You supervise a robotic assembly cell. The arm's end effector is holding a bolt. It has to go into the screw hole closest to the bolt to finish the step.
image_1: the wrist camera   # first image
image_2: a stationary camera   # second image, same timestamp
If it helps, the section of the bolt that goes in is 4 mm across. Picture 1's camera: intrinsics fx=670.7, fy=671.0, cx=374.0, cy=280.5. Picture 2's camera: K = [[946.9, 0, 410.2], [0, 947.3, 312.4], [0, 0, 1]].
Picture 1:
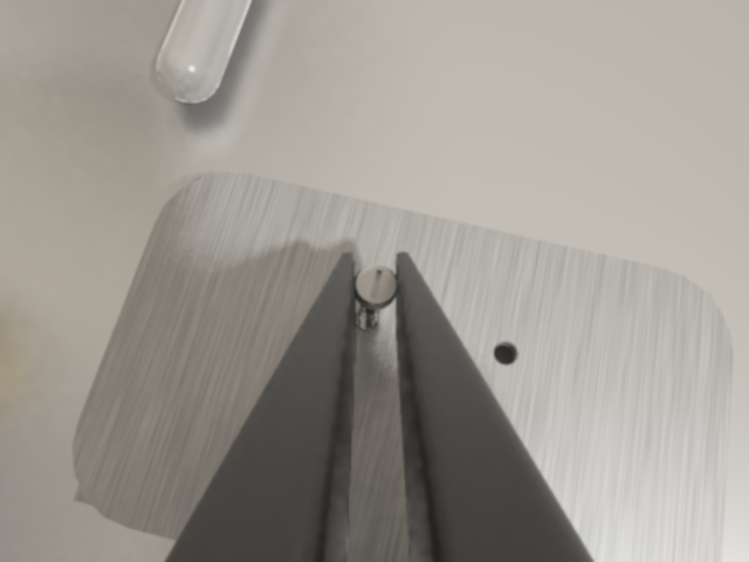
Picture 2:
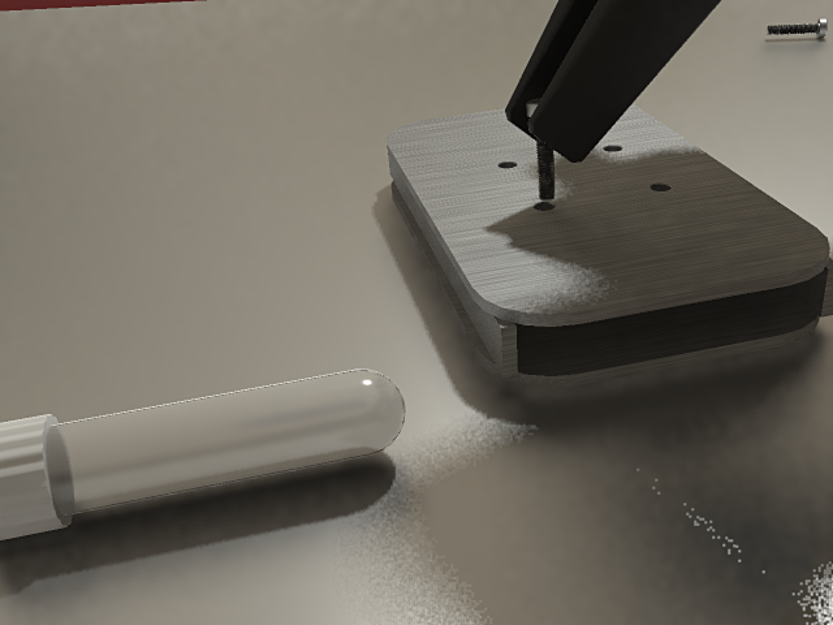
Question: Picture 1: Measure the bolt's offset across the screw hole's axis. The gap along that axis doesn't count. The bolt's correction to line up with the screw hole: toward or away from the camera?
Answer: Away
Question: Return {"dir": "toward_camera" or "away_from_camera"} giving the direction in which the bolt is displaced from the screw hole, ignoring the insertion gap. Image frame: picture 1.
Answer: {"dir": "toward_camera"}
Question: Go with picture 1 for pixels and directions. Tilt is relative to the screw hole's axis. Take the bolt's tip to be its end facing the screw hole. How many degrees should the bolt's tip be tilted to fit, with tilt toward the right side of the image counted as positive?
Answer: 4°
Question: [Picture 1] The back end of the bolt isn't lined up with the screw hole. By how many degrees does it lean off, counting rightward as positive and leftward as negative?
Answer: +4°
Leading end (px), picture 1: [366, 320]
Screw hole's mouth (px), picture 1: [366, 319]
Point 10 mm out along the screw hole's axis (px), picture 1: [366, 304]
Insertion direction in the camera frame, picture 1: [-0.03, 0.34, 0.94]
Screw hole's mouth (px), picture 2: [544, 206]
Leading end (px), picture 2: [547, 197]
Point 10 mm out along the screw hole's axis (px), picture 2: [543, 165]
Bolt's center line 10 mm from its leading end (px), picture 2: [545, 156]
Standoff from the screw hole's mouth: 2 mm
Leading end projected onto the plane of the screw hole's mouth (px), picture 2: [547, 205]
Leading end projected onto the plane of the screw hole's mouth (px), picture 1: [366, 323]
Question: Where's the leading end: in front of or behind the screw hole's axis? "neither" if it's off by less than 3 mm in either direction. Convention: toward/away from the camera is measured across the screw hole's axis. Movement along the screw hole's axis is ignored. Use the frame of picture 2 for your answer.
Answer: neither
